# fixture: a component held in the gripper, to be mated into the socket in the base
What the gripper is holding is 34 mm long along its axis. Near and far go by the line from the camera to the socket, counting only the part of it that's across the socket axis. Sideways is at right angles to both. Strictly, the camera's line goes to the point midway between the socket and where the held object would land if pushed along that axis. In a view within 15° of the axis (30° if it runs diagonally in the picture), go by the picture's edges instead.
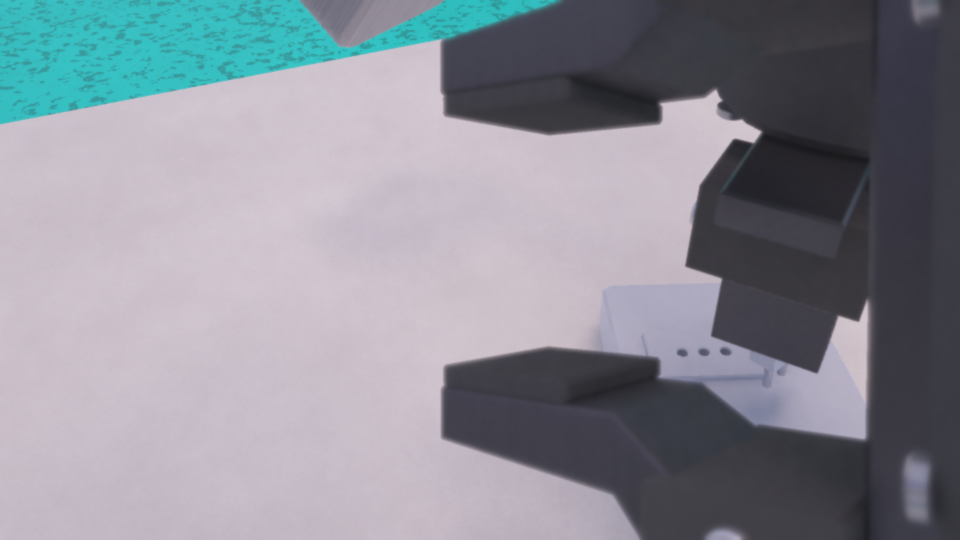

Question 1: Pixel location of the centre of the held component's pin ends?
(781, 373)

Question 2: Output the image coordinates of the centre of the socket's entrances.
(704, 351)

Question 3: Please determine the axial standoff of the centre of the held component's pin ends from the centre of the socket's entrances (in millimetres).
3.2

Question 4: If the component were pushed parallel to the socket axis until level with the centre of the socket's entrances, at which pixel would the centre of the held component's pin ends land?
(778, 383)

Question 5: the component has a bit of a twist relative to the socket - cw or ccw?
ccw

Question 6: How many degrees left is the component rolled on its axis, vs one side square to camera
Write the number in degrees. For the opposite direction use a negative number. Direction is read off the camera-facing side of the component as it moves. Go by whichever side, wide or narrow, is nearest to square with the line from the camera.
31

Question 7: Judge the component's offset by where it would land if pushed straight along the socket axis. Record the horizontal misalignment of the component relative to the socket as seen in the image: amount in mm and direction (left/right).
17.4 mm right

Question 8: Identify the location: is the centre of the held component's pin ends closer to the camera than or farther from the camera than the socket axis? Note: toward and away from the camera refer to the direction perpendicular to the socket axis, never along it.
Closer

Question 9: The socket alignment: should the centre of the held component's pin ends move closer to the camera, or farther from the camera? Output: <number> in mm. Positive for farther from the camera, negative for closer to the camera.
3.8

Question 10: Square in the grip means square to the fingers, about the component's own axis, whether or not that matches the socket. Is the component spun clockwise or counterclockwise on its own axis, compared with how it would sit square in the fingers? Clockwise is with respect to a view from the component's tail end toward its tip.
Clockwise
